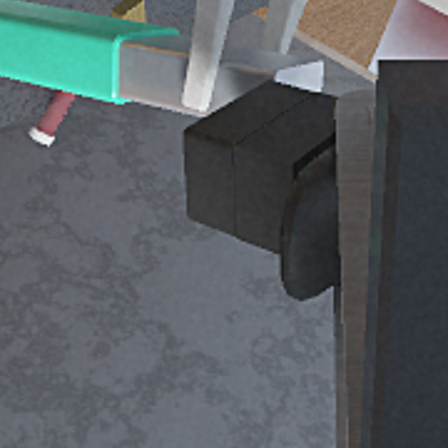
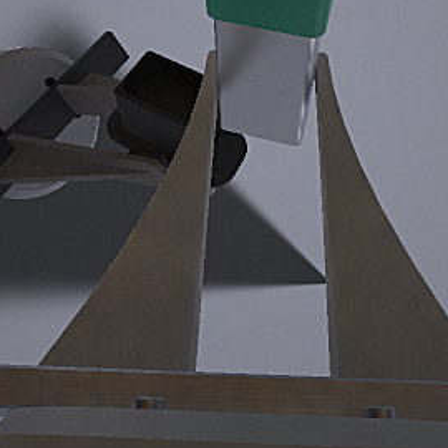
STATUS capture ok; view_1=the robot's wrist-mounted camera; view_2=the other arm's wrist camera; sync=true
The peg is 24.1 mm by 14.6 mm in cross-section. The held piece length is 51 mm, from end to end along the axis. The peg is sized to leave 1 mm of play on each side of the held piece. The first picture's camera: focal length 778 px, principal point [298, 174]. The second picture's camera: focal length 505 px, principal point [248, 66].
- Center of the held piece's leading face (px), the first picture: [230, 146]
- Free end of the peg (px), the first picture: [298, 96]
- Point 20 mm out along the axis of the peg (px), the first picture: [376, 112]
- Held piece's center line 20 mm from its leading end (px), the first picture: [316, 174]
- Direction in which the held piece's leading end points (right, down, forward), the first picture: [-0.85, -0.27, 0.45]
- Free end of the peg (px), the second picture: [265, 117]
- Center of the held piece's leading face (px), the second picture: [168, 87]
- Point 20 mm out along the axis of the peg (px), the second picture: [263, 154]
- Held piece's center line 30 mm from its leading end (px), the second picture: [176, 136]
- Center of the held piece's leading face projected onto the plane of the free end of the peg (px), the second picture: [167, 81]
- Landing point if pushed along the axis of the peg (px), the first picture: [219, 144]
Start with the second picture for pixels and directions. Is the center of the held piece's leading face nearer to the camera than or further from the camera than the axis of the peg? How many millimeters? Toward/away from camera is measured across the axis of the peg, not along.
Further, 16 mm
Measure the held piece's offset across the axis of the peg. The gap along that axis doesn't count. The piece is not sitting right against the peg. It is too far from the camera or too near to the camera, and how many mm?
Too far from the camera, by 16 mm.
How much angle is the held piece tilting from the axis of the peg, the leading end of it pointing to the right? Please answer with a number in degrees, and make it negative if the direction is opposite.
1
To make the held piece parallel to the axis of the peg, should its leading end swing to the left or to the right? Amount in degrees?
Left, 1°
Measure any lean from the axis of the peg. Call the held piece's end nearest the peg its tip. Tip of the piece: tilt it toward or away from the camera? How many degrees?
Away, 3°
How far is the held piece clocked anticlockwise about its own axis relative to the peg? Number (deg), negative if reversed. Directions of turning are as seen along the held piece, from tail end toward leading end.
12
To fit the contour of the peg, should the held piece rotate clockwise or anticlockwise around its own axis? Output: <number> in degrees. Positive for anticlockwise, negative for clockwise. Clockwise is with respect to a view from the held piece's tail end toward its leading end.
-12
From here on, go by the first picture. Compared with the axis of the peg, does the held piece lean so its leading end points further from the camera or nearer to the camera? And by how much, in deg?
Further, 1°
